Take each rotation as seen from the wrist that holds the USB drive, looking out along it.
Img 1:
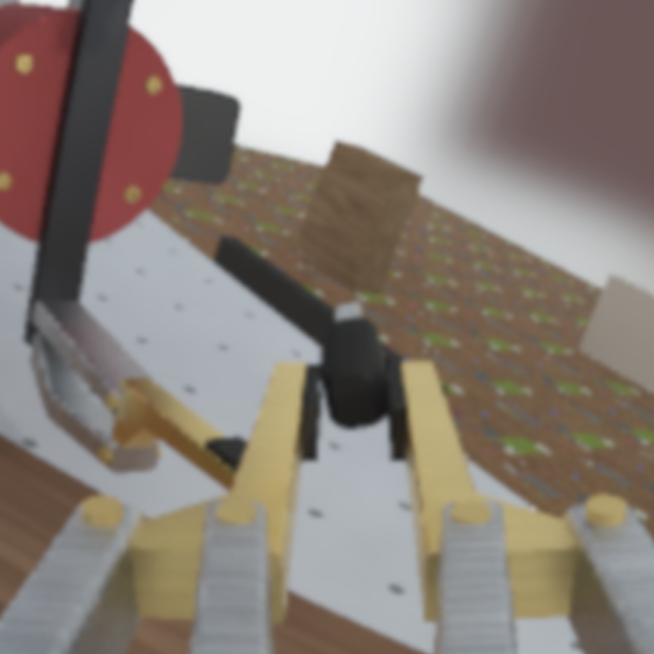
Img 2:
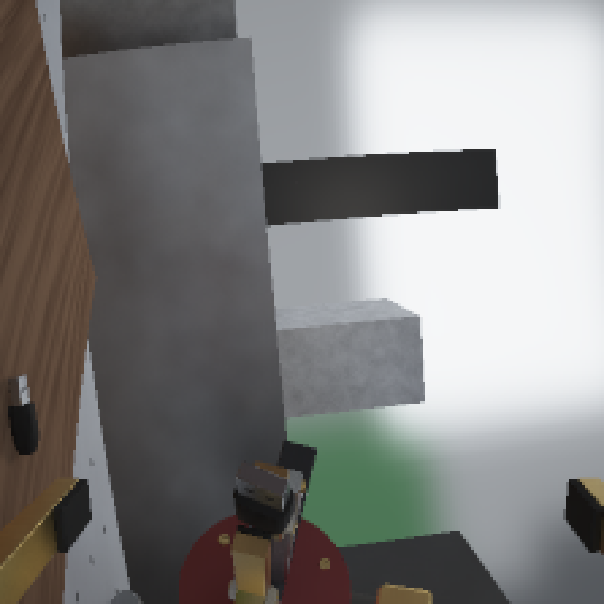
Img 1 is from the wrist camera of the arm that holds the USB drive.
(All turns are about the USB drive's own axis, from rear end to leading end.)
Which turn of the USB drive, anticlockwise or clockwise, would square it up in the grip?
Clockwise
